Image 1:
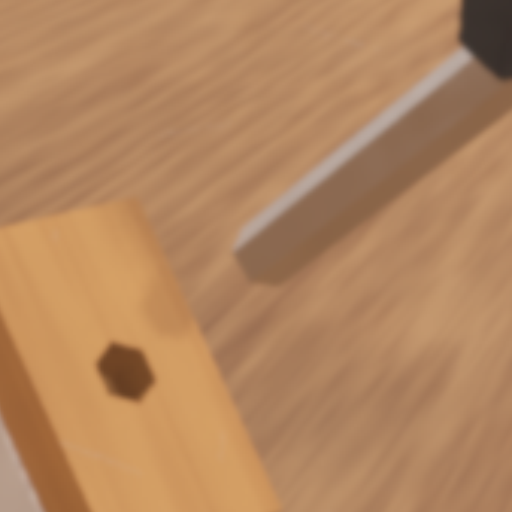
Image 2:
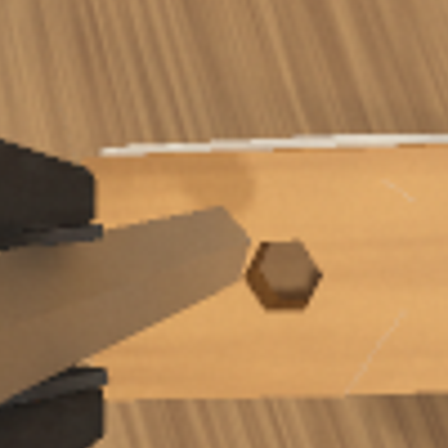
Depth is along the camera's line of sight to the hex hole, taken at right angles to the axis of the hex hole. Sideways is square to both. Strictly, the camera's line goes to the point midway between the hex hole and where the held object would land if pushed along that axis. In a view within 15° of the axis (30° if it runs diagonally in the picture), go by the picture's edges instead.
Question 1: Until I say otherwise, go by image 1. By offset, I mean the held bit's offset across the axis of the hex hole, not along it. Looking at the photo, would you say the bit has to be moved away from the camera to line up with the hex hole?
No

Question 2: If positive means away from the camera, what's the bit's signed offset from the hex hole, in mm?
+6.0 mm

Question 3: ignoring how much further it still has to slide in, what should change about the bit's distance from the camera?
make it closer

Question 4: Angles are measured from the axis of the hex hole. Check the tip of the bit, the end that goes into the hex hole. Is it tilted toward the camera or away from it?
Toward the camera

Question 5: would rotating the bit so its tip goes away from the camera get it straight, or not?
yes

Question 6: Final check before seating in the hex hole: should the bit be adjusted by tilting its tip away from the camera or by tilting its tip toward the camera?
It should be adjusted by tilting its tip 2° away from the camera.

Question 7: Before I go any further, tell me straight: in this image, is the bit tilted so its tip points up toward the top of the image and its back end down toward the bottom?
Yes

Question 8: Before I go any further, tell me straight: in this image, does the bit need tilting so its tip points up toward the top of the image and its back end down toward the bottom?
No

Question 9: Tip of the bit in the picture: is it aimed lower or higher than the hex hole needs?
higher

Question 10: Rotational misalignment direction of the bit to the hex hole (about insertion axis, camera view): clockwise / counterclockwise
counterclockwise
